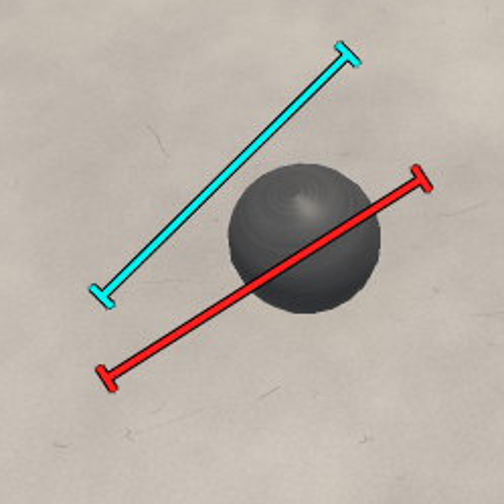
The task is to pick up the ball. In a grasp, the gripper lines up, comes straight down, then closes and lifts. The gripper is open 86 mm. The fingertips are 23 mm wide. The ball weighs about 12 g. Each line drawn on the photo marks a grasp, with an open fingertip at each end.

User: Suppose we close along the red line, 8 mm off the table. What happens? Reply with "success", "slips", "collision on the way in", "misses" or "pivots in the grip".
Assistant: success
